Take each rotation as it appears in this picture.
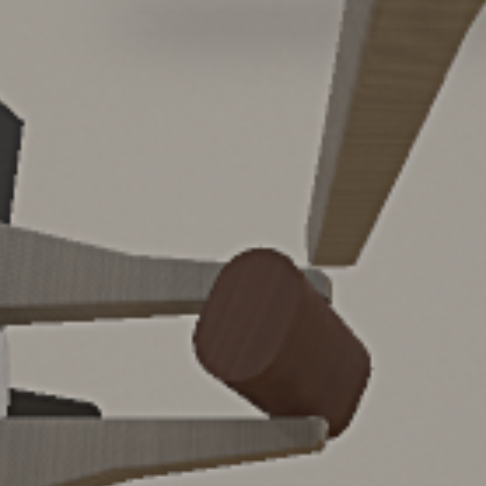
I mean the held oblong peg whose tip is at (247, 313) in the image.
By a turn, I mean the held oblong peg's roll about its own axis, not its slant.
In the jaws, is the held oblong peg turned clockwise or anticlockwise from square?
Clockwise
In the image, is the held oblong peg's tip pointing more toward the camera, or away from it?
Toward
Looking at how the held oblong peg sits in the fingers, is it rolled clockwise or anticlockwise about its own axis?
Clockwise
